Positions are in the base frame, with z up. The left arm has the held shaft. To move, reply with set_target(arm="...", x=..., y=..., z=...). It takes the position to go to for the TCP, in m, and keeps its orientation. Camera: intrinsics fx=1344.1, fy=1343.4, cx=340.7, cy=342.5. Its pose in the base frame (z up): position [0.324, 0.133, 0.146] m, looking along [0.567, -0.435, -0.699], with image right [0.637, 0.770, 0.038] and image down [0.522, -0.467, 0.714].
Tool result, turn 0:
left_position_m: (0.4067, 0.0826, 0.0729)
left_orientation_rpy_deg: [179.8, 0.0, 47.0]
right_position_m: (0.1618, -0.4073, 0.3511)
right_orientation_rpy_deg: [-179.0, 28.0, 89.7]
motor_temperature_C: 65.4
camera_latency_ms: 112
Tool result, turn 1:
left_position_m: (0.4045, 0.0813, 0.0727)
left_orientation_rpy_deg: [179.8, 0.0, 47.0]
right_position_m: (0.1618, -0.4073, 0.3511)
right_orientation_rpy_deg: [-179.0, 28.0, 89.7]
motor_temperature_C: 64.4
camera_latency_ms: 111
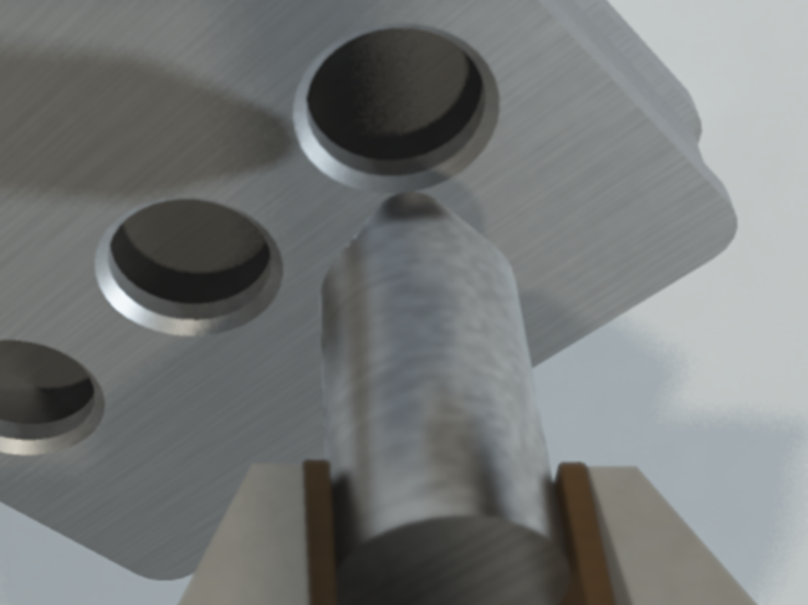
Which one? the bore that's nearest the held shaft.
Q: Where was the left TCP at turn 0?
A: (0.4067, 0.0826, 0.0729)
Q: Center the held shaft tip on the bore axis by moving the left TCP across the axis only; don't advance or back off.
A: set_target(arm="left", x=0.4002, y=0.0840, z=0.0727)
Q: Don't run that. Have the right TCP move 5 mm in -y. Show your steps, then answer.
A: Now at (0.1618, -0.4073, 0.3511)
Move by (0.0000, -0.0050, 0.0000)
x: 0.1618 + 0.0000 = 0.1618
y: -0.4073 - 0.0050 = -0.4123
z: 0.3511 + 0.0000 = 0.3511
Answer: set_target(arm="right", x=0.1618, y=-0.4123, z=0.3511)
